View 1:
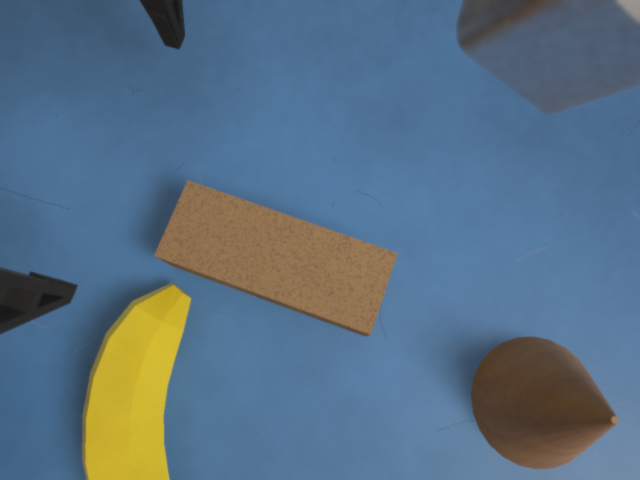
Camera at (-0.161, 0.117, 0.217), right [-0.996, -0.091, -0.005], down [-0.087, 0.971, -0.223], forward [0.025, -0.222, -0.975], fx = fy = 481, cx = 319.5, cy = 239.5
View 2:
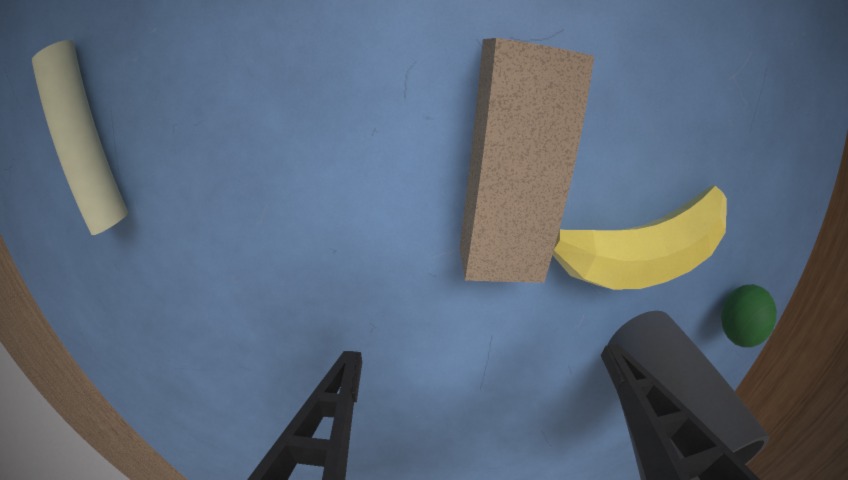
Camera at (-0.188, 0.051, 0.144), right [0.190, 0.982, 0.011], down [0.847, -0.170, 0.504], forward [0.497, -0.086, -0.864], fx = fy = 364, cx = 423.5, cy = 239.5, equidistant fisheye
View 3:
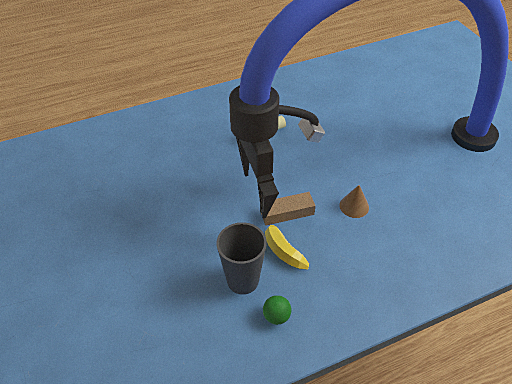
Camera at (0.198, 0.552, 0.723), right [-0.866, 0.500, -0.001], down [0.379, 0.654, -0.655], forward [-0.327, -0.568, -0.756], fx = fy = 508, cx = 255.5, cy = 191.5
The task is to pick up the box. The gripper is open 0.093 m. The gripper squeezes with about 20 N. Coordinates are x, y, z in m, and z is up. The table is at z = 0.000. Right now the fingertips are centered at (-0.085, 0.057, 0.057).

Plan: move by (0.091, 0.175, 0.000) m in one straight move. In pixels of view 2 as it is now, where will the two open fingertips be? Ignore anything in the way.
(706, 392) and (784, 366)

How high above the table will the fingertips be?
0.057 m

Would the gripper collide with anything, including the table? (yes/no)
yes
